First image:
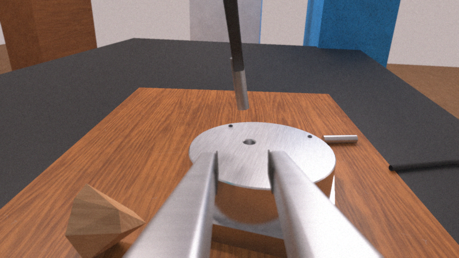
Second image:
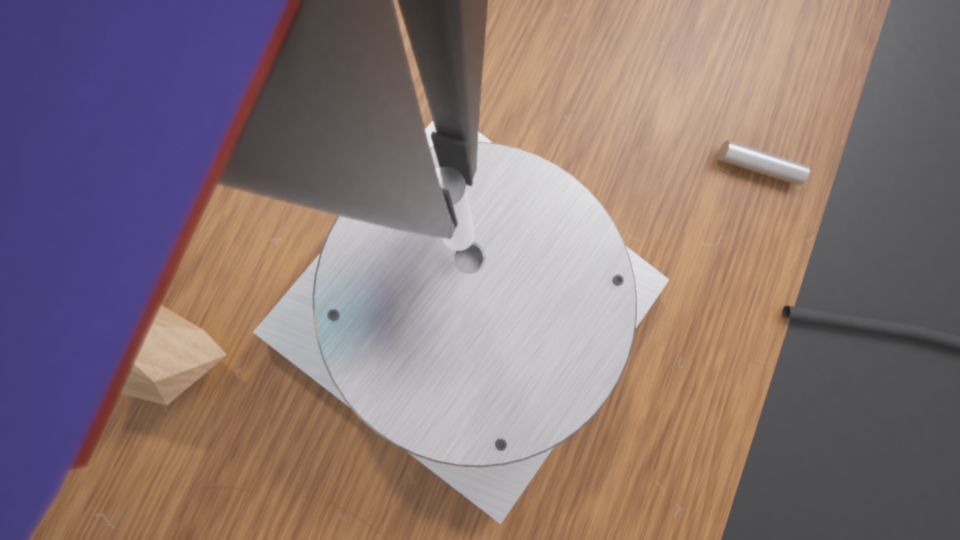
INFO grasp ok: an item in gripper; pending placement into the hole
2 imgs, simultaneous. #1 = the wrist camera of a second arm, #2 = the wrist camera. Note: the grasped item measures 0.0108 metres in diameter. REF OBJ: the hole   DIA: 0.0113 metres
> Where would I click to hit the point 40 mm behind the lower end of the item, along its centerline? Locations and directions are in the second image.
[446, 193]

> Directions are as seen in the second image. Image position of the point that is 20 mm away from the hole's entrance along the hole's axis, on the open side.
[474, 247]

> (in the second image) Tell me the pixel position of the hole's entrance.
[469, 257]

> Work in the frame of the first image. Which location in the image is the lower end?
[243, 108]

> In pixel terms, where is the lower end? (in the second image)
[458, 234]

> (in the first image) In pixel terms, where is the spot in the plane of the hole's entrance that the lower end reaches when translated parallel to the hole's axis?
[241, 141]

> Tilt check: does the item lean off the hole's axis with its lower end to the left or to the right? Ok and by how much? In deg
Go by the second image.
right, 9 degrees

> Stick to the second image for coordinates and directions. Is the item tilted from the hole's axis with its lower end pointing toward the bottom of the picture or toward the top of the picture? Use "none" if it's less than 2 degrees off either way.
down

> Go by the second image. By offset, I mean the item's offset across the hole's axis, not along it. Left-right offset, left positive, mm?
7 mm

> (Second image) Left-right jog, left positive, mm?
-7 mm

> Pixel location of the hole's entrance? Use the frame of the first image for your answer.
[249, 141]

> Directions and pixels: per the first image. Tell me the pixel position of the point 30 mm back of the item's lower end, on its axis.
[238, 74]

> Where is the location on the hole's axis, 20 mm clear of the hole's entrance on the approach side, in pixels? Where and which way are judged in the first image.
[250, 121]

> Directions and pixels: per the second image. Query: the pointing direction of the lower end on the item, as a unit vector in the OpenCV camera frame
[0.04, 0.21, 0.98]

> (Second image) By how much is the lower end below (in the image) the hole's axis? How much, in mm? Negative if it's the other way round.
-2

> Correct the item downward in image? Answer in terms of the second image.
Yes

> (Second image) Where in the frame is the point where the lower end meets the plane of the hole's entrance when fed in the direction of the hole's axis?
[452, 252]
